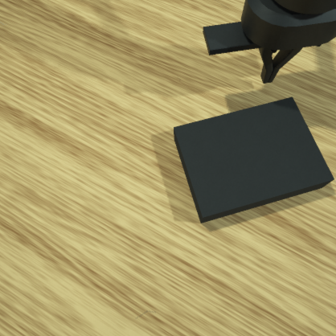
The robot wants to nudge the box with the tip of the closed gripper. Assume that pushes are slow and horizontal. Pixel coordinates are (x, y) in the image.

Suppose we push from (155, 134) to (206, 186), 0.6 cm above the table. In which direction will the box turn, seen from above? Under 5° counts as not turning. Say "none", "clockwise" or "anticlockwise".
anticlockwise
